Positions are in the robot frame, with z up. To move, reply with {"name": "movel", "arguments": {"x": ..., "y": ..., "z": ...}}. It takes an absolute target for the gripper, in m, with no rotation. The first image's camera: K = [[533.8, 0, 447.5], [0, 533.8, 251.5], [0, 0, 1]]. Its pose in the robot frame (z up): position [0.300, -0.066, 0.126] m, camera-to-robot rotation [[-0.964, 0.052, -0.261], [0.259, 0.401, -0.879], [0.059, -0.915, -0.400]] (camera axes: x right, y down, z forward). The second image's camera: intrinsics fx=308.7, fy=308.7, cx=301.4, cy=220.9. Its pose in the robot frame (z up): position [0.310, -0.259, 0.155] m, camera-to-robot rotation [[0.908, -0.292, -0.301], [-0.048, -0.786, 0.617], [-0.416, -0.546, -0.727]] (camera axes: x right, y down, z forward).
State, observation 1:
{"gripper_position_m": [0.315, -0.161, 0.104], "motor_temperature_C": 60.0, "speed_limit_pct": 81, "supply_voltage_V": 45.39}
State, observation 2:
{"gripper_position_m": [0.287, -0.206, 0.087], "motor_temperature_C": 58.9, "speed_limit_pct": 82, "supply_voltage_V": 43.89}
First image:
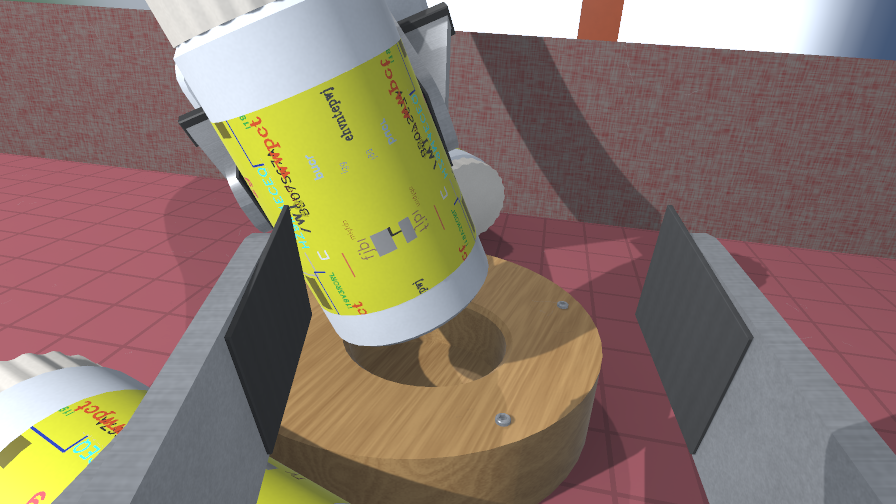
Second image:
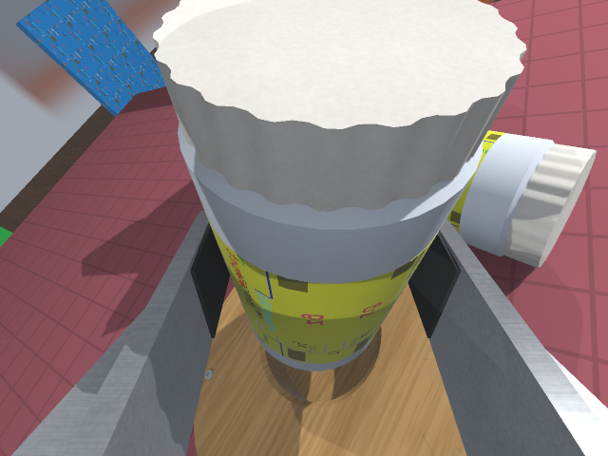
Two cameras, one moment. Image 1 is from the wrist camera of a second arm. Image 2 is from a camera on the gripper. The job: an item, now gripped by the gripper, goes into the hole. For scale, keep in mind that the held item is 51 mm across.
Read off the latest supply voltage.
43.89 V

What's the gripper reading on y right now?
-0.206

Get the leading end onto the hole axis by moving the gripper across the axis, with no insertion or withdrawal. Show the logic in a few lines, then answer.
Now at [0.287, -0.206, 0.087]
Move by [-0.007, -0.005, 0.000]
x: 0.287 - 0.007 = 0.280
y: -0.206 - 0.005 = -0.211
z: 0.087 + 0.000 = 0.087
=> {"name": "movel", "arguments": {"x": 0.280, "y": -0.211, "z": 0.087}}

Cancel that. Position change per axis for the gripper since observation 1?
[-0.028, -0.045, -0.017]

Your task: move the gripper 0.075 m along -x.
{"name": "movel", "arguments": {"x": 0.212, "y": -0.206, "z": 0.087}}
